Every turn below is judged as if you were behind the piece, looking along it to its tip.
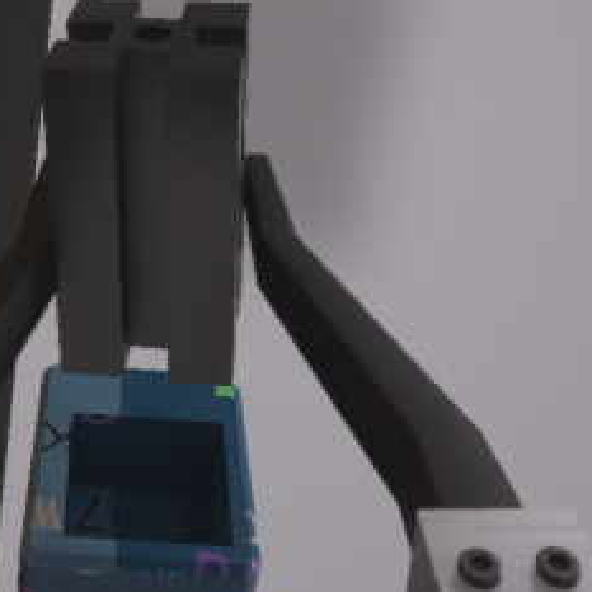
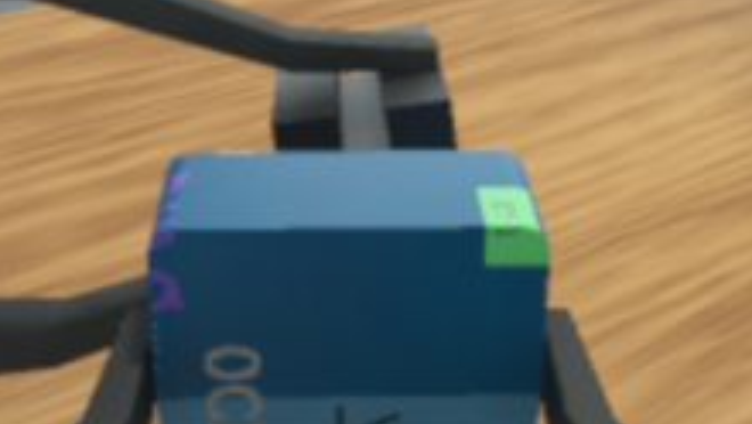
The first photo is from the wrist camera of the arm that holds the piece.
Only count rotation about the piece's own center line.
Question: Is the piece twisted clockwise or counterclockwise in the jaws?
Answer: Clockwise
